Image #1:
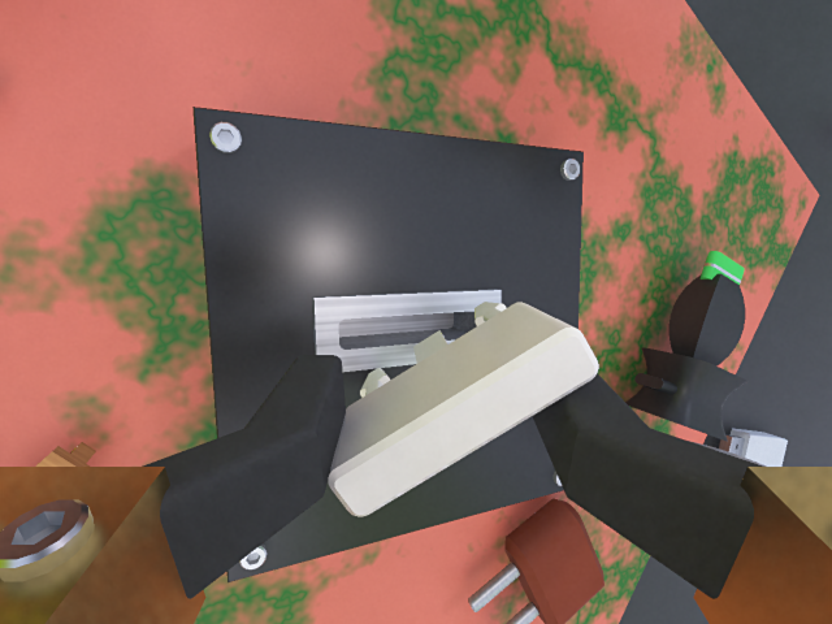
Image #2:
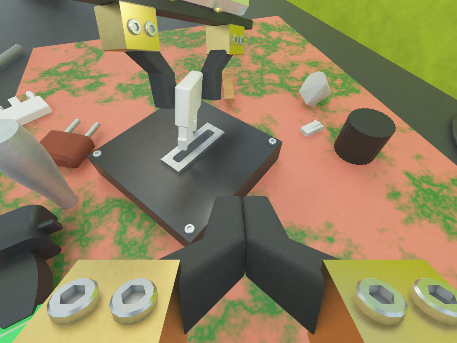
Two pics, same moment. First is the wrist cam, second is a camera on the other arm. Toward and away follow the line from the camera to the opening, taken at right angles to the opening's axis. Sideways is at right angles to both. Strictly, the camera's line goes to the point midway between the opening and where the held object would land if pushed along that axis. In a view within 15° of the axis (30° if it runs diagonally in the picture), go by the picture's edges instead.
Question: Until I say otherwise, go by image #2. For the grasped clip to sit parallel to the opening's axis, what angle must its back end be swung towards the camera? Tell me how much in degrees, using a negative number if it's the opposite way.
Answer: +14.8
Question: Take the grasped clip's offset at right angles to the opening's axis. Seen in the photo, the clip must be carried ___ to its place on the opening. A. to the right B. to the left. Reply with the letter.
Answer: A
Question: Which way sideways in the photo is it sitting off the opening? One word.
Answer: left
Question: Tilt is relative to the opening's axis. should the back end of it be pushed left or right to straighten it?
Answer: left
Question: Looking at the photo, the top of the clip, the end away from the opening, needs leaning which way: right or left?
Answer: left
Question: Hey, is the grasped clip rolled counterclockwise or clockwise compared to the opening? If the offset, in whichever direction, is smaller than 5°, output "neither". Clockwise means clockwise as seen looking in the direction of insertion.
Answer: counterclockwise
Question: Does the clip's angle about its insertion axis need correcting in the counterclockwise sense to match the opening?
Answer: No.
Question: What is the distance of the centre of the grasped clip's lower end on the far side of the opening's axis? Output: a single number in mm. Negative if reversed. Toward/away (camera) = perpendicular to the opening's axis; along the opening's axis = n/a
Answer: +1.8
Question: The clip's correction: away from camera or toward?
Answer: Toward the camera.
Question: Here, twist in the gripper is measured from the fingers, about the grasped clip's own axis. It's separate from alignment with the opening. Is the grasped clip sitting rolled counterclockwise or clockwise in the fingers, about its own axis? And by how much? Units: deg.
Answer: counterclockwise, 31.9°
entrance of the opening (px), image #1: x=416, y=329
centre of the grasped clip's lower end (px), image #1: x=432, y=347
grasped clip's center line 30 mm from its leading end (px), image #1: x=452, y=399
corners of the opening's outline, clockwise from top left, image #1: x=338, y=319, x=484, y=310, x=484, y=337, x=339, y=350
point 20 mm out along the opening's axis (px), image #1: x=455, y=343
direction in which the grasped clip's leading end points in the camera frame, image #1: [-0.07, -0.18, 0.98]
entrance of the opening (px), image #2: x=194, y=144
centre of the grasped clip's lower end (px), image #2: x=187, y=138
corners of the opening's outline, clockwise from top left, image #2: x=171, y=158, x=208, y=128, x=215, y=132, x=178, y=163
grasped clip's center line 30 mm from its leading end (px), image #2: x=189, y=94
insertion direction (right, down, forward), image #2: [0.00, 0.61, 0.79]
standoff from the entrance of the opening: 5.3 mm
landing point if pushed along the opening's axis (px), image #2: x=188, y=143
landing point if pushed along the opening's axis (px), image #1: x=423, y=343
